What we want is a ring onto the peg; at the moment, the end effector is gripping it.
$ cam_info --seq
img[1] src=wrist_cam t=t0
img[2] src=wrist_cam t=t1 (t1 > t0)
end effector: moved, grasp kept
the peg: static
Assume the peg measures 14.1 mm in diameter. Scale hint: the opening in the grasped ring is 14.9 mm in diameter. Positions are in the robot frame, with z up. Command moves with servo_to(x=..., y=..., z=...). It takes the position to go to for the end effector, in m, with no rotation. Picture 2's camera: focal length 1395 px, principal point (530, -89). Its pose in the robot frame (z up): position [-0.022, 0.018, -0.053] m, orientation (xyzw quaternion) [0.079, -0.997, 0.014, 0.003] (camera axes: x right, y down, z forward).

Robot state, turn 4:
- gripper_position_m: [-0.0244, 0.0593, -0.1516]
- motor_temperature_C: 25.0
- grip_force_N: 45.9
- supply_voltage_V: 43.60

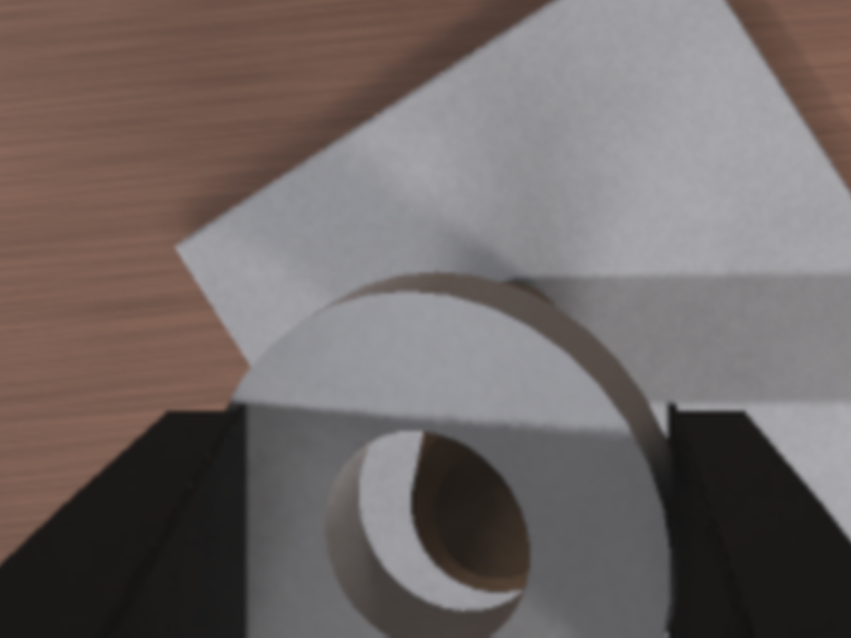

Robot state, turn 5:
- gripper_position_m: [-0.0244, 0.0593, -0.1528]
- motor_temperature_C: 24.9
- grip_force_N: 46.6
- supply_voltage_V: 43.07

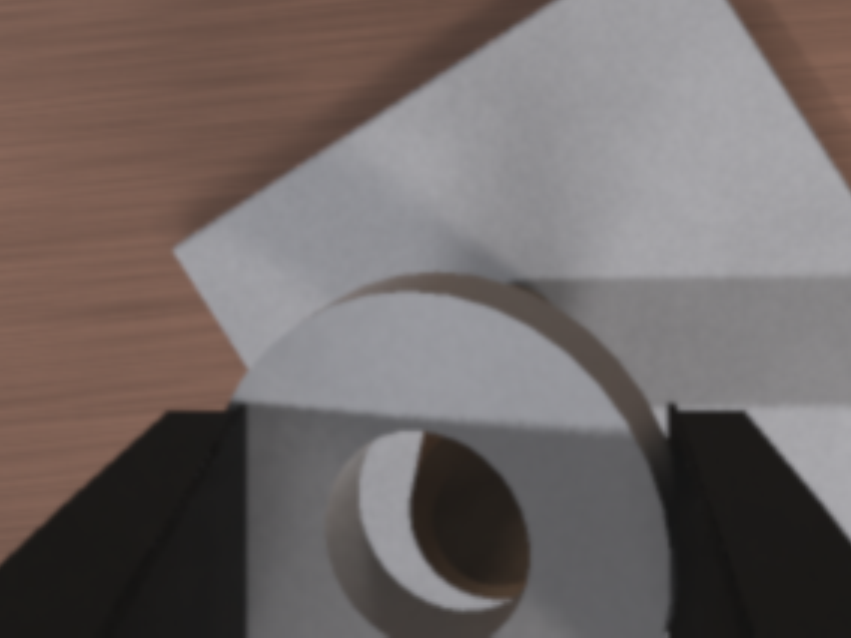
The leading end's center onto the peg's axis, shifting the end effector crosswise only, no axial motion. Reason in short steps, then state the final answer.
Now at [-0.0244, 0.0593, -0.1528]
Move by [-0.0036, 0.0029, 0.0000]
x: -0.0244 - 0.0036 = -0.0280
y: 0.0593 + 0.0029 = 0.0622
z: -0.1528 + 0.0000 = -0.1528
Final answer: servo_to(x=-0.0280, y=0.0622, z=-0.1528)
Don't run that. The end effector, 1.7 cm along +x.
servo_to(x=-0.0074, y=0.0593, z=-0.1528)
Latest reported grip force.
46.6 N
